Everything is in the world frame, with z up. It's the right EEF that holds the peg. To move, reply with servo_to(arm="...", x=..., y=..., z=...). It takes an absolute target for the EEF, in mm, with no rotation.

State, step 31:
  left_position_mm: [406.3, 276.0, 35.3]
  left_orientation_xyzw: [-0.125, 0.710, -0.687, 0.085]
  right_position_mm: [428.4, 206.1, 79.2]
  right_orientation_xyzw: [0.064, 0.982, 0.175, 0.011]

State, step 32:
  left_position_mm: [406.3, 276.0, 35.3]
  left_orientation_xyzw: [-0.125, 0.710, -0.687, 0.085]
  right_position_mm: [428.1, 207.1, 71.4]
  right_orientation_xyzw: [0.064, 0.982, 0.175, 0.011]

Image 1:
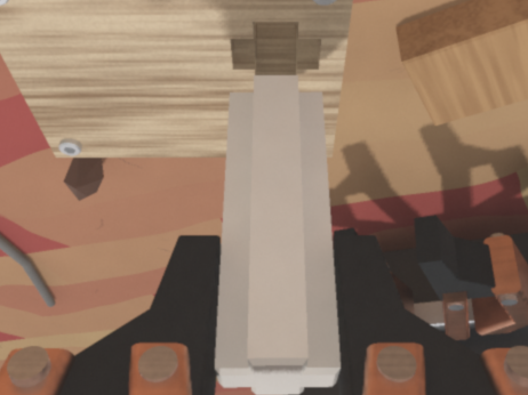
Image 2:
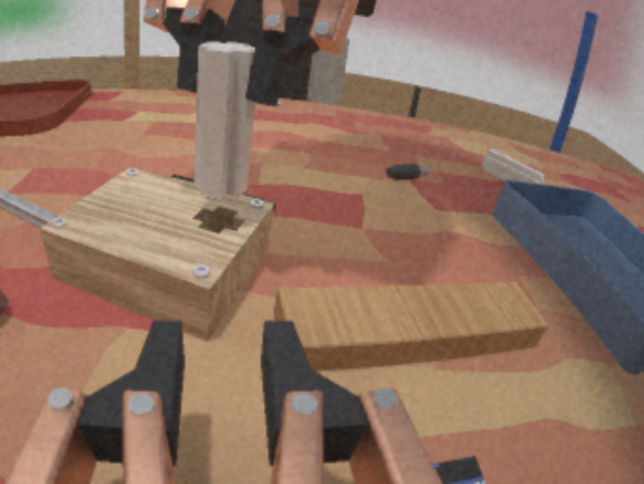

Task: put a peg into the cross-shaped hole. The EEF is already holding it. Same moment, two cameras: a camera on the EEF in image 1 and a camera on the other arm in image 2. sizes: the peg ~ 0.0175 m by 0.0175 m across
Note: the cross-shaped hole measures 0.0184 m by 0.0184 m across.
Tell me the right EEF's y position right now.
207.1 mm

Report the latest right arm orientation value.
[0.064, 0.982, 0.175, 0.011]

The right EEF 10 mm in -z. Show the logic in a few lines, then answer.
Now at [428.1, 207.1, 71.4]
Move by [0.0, 0.0, -10.0]
x: 428.1 + 0.0 = 428.1
y: 207.1 + 0.0 = 207.1
z: 71.4 - 10.0 = 61.4
So: servo_to(arm="right", x=428.1, y=207.1, z=61.4)

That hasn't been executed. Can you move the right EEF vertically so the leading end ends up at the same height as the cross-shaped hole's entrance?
servo_to(arm="right", x=428.1, y=207.1, z=58.4)

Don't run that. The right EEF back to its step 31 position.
servo_to(arm="right", x=428.4, y=206.1, z=79.2)
